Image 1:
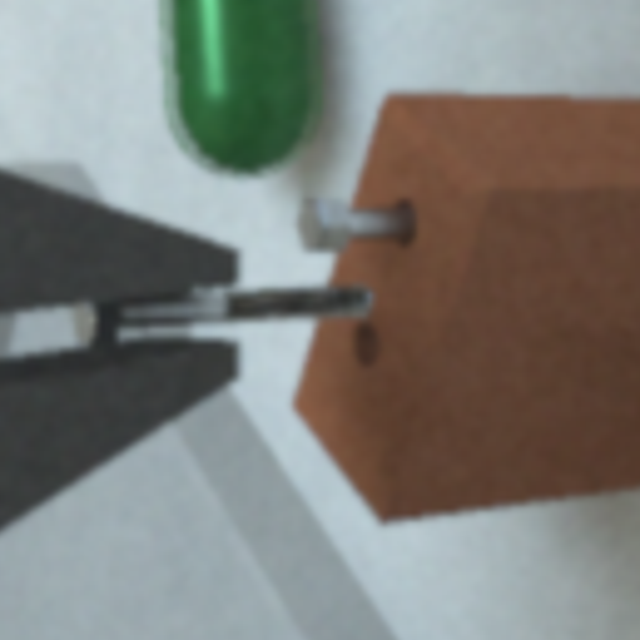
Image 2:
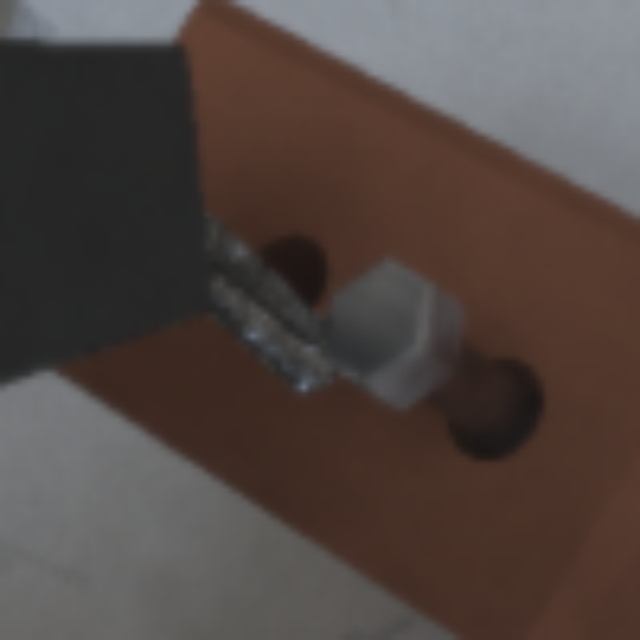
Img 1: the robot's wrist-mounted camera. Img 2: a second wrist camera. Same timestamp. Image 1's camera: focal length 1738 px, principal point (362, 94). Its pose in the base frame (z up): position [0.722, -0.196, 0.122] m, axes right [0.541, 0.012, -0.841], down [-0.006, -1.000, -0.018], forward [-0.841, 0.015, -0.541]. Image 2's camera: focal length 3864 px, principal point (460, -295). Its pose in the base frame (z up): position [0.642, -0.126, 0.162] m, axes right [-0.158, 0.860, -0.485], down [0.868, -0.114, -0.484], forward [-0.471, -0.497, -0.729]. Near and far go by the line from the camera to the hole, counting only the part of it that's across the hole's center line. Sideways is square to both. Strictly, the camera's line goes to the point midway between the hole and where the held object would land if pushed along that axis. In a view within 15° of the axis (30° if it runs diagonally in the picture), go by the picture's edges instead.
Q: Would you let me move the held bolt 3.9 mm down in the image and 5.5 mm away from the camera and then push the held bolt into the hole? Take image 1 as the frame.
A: No. Swing the held bolt's rear end 6 degrees toward the camera, pivoting on its tip. Then make that move, and slide it straight in.
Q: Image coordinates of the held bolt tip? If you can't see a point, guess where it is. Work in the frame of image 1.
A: (365, 300)
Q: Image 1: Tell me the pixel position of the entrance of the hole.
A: (366, 344)
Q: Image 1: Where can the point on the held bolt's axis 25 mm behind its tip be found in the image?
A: (93, 313)
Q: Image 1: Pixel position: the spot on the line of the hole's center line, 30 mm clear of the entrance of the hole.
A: (61, 365)
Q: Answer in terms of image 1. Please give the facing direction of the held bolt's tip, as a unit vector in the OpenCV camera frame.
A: [0.89, 0.01, 0.45]
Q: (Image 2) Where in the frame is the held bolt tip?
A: (315, 361)
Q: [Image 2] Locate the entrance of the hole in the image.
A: (283, 283)
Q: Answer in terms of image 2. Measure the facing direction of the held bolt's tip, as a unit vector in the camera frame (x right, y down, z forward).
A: [0.47, 0.57, 0.67]
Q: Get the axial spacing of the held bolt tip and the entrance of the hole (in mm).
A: 3.3 mm
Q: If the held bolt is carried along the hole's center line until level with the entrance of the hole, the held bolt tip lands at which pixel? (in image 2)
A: (356, 390)
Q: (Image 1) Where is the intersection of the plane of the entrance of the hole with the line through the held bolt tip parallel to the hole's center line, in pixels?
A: (396, 298)
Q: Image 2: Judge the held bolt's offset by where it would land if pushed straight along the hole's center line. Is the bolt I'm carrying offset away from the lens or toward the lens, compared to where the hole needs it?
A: It's offset toward the lens.
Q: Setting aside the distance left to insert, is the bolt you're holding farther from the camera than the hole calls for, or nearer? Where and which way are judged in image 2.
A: Nearer
